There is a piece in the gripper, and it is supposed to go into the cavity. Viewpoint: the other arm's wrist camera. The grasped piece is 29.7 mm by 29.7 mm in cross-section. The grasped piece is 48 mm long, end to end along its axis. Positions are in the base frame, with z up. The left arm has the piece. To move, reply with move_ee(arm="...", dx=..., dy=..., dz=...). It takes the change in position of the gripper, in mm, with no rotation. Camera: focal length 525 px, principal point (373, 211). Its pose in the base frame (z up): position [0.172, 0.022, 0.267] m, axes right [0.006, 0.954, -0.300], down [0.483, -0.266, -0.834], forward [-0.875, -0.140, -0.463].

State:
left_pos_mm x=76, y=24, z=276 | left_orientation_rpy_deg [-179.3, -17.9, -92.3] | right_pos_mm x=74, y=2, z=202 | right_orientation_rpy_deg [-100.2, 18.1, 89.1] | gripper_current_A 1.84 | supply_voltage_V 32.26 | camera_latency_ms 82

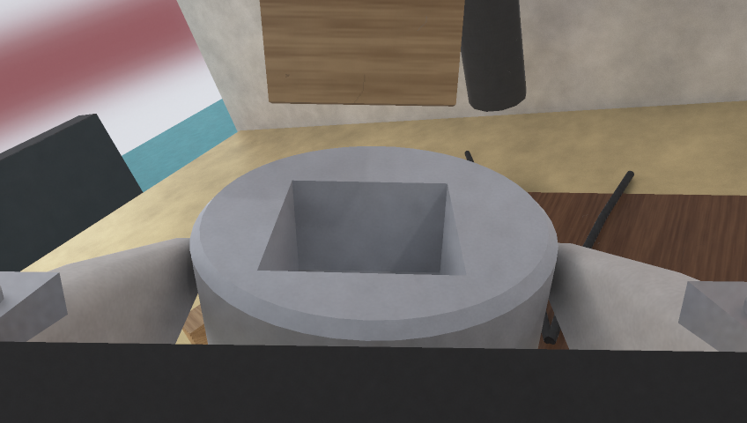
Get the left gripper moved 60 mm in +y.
move_ee(arm="left", dx=0, dy=60, dz=0)
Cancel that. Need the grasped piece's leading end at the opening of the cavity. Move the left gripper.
move_ee(arm="left", dx=0, dy=-9, dz=-28)
